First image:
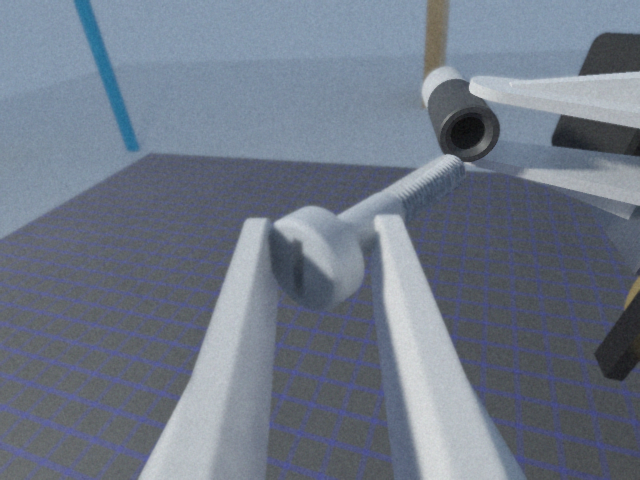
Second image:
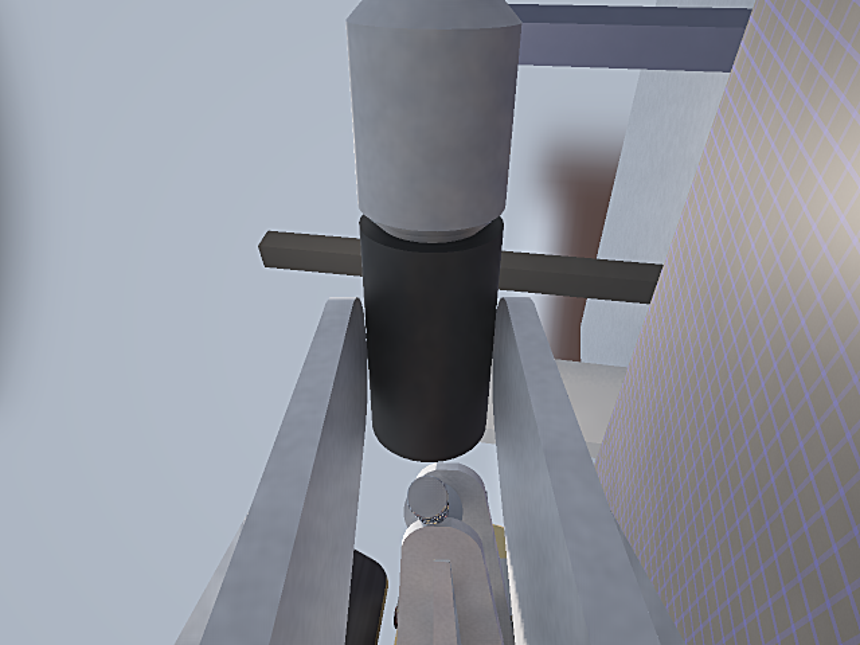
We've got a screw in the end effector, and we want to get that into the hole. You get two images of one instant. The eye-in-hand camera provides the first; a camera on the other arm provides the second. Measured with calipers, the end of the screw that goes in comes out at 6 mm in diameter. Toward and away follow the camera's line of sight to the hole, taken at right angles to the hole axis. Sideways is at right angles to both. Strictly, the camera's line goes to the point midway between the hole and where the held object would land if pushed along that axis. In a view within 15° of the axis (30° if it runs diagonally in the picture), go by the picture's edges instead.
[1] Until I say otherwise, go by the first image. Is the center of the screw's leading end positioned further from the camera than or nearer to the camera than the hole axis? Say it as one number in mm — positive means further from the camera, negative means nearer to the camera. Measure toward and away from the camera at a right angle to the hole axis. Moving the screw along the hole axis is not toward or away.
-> -4.2
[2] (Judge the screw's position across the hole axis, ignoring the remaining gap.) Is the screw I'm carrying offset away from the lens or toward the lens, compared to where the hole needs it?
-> It's offset toward the lens.
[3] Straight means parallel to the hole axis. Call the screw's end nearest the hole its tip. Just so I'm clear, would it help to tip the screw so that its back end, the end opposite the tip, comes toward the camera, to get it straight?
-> No
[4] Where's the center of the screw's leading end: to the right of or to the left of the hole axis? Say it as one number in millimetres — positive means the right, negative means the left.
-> -5.4
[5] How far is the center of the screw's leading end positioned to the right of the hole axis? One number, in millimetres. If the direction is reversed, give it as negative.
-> -5.4
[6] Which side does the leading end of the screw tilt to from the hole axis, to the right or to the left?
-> right
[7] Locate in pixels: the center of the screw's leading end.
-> [449, 171]
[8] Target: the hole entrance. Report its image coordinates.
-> [468, 135]
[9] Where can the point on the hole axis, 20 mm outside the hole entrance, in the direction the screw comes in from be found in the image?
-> [490, 176]
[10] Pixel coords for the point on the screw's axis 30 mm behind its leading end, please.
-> [333, 246]
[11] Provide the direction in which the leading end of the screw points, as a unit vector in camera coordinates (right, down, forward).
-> [0.66, -0.40, 0.64]
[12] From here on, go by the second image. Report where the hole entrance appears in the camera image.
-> [429, 421]
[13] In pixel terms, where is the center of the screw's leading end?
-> [427, 496]
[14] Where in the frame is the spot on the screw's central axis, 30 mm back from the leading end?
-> [432, 510]
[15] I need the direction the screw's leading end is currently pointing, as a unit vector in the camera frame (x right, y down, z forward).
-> [-0.03, -0.38, -0.92]
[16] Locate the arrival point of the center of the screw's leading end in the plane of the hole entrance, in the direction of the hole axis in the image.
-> [428, 381]
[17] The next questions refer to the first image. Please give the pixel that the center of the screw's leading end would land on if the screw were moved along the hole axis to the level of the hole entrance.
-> [435, 130]
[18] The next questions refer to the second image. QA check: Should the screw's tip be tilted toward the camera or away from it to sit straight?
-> The tip should be tilted 34° away from the camera.
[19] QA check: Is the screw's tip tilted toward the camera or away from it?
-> The tip is tilted 34° toward the camera.
